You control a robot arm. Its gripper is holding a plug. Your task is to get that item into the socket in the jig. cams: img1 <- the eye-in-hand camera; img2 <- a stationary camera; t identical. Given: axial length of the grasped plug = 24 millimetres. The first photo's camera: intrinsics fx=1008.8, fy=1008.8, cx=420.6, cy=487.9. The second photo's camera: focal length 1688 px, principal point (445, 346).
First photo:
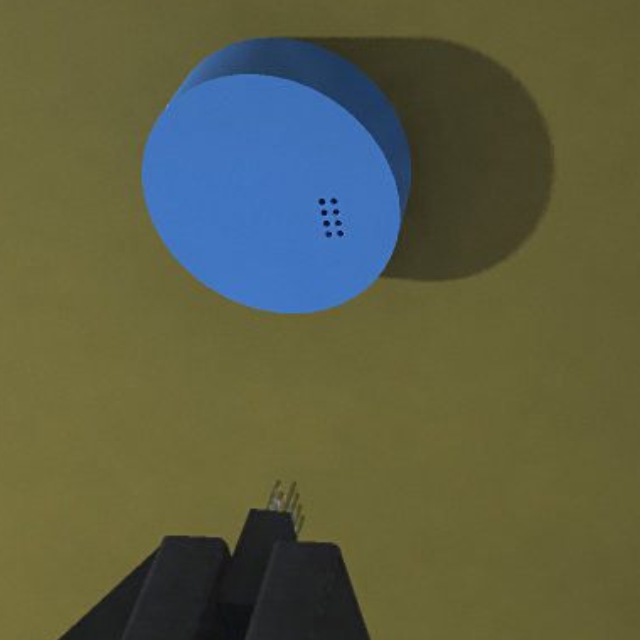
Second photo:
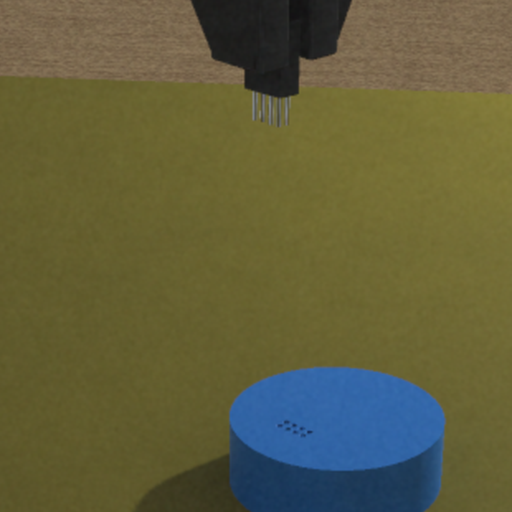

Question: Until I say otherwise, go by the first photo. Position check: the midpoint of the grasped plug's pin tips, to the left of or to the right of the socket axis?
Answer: right

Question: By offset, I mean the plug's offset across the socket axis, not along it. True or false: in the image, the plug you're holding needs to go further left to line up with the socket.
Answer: True

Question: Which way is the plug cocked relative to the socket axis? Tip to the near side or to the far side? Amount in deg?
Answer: 3 degrees to the near side
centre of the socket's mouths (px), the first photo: (331, 218)
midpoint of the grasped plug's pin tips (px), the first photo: (289, 499)
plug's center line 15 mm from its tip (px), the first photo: (262, 576)
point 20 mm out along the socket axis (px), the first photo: (312, 270)
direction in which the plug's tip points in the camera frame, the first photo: [0.17, -0.72, 0.67]
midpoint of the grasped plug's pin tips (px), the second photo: (270, 122)
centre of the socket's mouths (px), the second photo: (294, 428)
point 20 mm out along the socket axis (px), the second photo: (296, 357)
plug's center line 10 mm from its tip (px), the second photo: (271, 78)
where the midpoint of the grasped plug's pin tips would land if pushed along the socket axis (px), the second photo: (266, 439)
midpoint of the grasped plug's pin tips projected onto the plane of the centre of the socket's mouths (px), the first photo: (373, 222)
